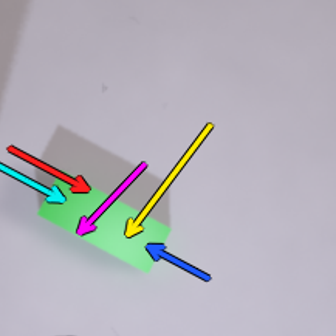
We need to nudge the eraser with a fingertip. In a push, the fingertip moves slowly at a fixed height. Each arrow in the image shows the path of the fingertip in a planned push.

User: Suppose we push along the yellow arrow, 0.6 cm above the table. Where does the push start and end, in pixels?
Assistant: From (210, 125) to (128, 234)

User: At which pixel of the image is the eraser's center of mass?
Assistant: (104, 222)

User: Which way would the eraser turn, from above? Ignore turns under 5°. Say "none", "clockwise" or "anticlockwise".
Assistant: clockwise
